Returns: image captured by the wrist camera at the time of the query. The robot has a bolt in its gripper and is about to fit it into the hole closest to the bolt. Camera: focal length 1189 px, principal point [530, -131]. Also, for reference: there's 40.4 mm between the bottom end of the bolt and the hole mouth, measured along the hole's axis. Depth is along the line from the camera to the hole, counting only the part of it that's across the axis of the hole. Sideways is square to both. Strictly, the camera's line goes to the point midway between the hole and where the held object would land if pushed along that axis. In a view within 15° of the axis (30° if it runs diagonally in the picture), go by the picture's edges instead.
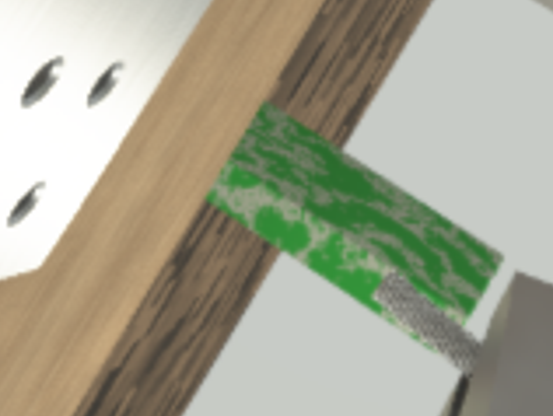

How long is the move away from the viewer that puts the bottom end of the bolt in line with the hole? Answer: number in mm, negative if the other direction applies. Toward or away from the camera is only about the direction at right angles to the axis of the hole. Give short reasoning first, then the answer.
Tip at [383, 283], hole at [105, 84]
Gap along the axis ≈ 40.4 mm
Pushed straight in, it lands at [92, 89]
Its miss has a component of 6.9 px toward the viewer
Scale that way ≈ 2.96 px/mm
Offset = 6.9 / 2.96 = 2.3 mm
=> 2.3
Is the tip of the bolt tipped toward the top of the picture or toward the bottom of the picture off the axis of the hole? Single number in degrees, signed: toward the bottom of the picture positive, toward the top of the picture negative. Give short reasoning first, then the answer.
Tip at [383, 283]
10 mm back along its center line: [453, 342]
If it were straight, that would be at [459, 334]
The difference has a component of 9.8 px toward the bottom of the picture
At about 9.8 px/mm, that's 9.8 / 9.8 = 1.0 mm
Its rear end leans asin(1.0 / 10) = 6° that way, so its tip points toward the top of the picture
=> -6
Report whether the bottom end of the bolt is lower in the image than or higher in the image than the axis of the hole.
lower
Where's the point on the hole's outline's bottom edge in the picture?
[91, 101]
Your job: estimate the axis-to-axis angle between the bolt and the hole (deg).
9
